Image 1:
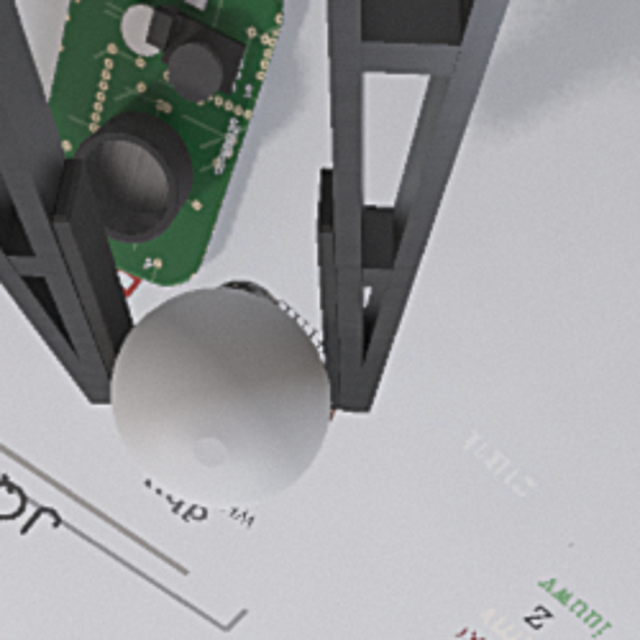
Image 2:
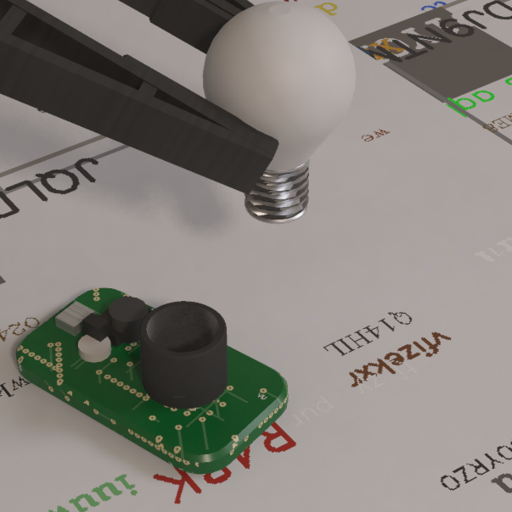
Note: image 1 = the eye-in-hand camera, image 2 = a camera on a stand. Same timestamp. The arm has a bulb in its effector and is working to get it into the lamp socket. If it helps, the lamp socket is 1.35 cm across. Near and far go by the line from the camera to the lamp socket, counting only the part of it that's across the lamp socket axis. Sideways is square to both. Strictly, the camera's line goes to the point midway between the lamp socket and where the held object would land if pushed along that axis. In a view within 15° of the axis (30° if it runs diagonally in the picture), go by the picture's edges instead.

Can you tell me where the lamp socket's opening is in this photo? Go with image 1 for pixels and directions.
(124, 188)
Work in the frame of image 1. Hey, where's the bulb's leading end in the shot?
(243, 318)
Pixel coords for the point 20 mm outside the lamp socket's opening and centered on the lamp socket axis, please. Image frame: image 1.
(90, 228)
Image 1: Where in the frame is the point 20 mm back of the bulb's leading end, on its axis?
(229, 375)
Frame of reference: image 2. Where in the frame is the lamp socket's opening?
(182, 327)
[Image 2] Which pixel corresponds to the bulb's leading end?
(276, 207)
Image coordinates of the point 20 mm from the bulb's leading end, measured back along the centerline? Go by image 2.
(277, 114)
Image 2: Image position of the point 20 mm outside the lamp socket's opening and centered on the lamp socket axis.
(178, 243)
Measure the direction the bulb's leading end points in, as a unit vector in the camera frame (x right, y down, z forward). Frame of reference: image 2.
[0.06, 0.81, 0.59]
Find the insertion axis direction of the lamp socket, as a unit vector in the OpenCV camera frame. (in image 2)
[0.07, 0.79, 0.61]
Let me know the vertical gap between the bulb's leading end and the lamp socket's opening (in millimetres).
16.4
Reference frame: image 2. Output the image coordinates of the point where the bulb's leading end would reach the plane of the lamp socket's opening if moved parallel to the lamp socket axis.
(275, 275)
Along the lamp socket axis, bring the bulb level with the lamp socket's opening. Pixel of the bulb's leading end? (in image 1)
(256, 280)
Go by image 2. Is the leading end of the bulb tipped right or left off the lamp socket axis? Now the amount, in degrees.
1 degree left
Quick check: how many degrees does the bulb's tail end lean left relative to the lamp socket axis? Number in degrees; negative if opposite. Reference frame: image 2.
-1
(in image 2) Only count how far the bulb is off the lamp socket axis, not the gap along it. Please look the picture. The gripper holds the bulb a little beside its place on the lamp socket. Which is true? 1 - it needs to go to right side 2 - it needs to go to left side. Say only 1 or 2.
2
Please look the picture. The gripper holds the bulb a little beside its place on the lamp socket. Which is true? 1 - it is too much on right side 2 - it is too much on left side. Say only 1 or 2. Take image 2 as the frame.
1
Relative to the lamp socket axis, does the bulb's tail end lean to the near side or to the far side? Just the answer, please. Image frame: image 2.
Far side
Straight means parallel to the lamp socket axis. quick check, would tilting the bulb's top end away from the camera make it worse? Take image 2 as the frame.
yes
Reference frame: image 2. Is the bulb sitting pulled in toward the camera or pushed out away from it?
Pushed out away from the camera, 15.1 mm.
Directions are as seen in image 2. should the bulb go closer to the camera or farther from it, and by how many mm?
closer to the camera, 15.1 mm
